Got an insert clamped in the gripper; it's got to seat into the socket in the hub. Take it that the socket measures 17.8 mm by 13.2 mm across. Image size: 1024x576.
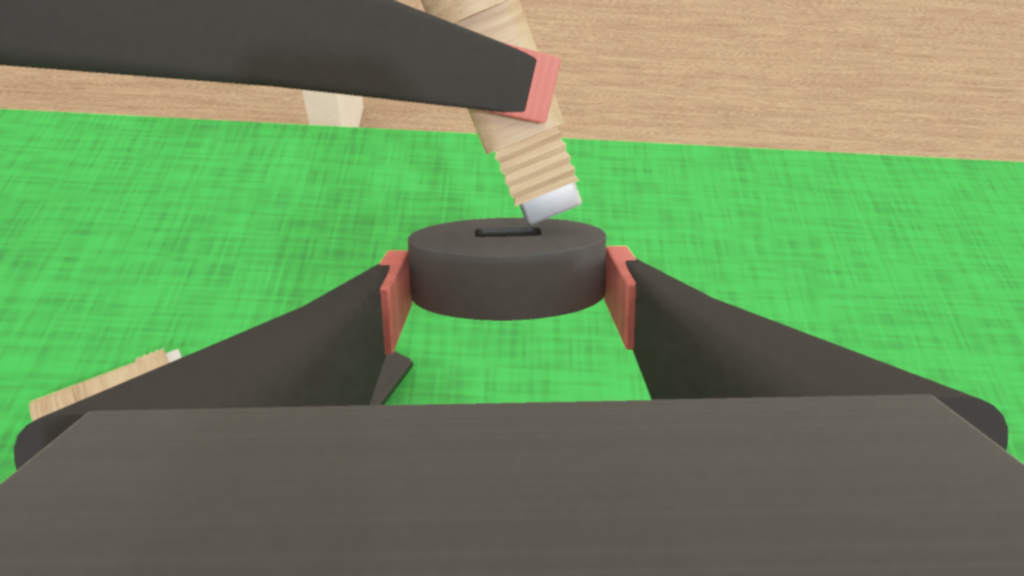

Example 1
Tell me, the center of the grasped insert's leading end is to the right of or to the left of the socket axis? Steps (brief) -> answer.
Tip at (553, 212), socket at (508, 232)
Gap along the axis ≈ 5.0 mm
Pushed straight in, it lands at (553, 230)
Its miss has a component of 45.8 px to the right
Scale that way ≈ 3.71 px/mm
Offset = 45.8 / 3.71 = 12.3 mm
Final answer: Right

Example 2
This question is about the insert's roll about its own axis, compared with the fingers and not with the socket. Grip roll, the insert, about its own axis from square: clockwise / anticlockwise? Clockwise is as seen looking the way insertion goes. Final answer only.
Clockwise

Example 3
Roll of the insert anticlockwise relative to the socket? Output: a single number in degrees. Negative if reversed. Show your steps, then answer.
Across its tip, its midline runs from (528, 222) to (579, 202)
Matched to the socket, that would run from (528, 222) to (579, 201)
So it's rolled about 0°
Final answer: 0

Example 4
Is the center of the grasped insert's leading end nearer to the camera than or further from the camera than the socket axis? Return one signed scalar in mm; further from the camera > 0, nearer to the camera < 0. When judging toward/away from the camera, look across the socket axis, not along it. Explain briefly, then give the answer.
Tip at (553, 212), socket at (508, 232)
Gap along the axis ≈ 5.0 mm
Pushed straight in, it lands at (553, 230)
Its miss has a component of 0.5 px further from the camera
Scale that way ≈ 0.69 px/mm
Offset = 0.5 / 0.69 = 0.7 mm
Final answer: 0.7

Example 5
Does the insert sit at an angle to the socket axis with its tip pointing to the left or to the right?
Right

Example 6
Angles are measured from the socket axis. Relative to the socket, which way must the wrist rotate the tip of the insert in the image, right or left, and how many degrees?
Left, 21 degrees

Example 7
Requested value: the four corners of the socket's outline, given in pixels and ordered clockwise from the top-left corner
(475, 228), (539, 226), (542, 235), (474, 237)

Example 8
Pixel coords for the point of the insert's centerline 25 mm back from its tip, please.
(519, 123)

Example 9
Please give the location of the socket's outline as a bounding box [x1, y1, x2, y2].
[474, 226, 542, 237]

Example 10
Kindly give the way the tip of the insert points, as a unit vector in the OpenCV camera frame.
[0.38, 0.89, 0.24]

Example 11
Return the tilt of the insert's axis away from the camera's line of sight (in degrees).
81

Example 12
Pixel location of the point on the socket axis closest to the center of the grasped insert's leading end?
(507, 213)

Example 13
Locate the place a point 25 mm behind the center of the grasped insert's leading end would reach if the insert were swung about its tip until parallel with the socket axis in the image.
(553, 116)
